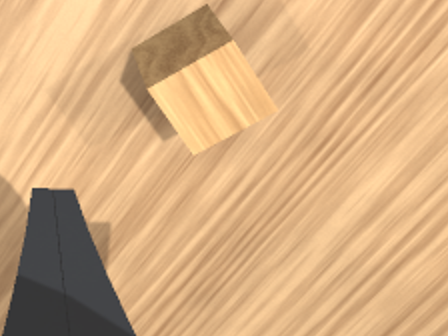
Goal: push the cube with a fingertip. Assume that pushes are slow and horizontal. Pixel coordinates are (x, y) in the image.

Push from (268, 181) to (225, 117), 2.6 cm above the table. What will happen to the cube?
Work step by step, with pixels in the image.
In the image, it goes mostly up.
The center of mass is at (200, 77). Projected to the push's height, it's at (208, 92).
The push's line passes through the center of mass.
Pushing up, through the center of mass, slides it with almost no turn.
Answer: It slides along with almost no turn.
